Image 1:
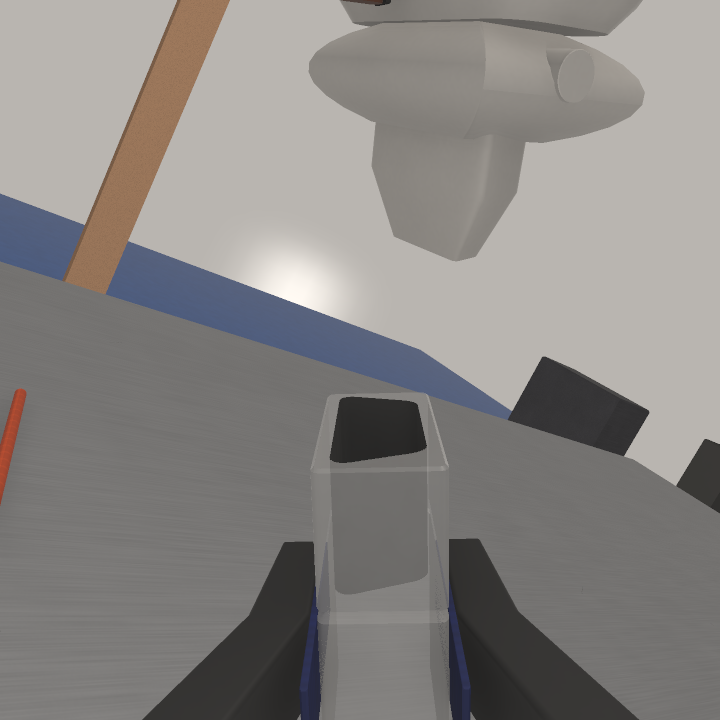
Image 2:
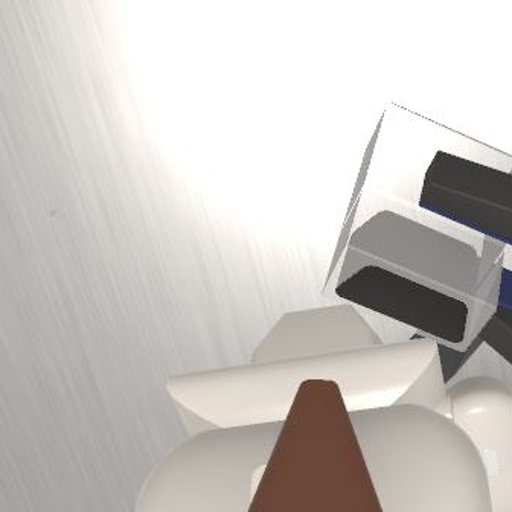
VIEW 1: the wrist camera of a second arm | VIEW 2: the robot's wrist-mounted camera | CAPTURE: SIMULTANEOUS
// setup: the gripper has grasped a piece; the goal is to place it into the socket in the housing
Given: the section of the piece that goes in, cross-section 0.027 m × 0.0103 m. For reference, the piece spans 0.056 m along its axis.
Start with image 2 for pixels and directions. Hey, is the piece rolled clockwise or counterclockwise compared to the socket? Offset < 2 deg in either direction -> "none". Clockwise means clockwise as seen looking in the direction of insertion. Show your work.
Across its leading end, its midline runs from (277, 327) to (363, 314)
Matched to the socket, that would run from (277, 309) to (361, 332)
So it's rolled about 32° counterclockwise
Answer: Counterclockwise
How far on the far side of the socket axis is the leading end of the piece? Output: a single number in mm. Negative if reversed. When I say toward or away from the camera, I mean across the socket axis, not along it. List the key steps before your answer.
Image 2: leading end at (320, 320), socket at (407, 302)
Image 1: leading end at (437, 247), socket at (378, 424)
Let g be the gap along the axis, d the offset away from image 2's camera, and s the offset to the right in image 2
s ≈ -15.1 mm
In image 2 it looks 6.3 mm out along the axis: 0.71 g + 0.7 d + 0.04 s = 6.3
In image 1 it looks 26.5 mm out along the axis: 0.95 g - 0.06 d - 0.3 s = 26.5
Solving: g = 22.3 mm, d = -12.8 mm
Answer: -12.8
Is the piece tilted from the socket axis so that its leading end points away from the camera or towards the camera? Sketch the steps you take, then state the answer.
Leading end at (320, 320)
10 mm back along its center line: (319, 361)
If it were straight, that would be at (307, 362)
The difference has a component of 3.4 px towards the camera
At about 3.8 px/mm, that's 3.4 / 3.8 = 0.9 mm
Its rear end leans asin(0.9 / 10) = 5° that way, so its leading end points away from the camera
Answer: Away
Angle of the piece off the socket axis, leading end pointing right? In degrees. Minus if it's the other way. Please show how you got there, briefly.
Leading end at (320, 320)
10 mm back along its center line: (319, 361)
If it were straight, that would be at (307, 362)
The difference has a component of 10.8 px right
At about 5.91 px/mm, that's 10.8 / 5.91 = 1.8 mm
Its rear end leans asin(1.8 / 10) = 10° that way, so its leading end points left
Answer: -10
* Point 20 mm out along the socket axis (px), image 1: (374, 275)
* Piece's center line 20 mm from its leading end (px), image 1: (456, 107)
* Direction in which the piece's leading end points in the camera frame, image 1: [-0.09, 0.92, 0.37]
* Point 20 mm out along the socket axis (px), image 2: (391, 376)
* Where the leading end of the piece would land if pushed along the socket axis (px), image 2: (344, 237)
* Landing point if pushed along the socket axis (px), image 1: (437, 389)
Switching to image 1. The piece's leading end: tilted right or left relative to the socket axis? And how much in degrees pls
7 deg left
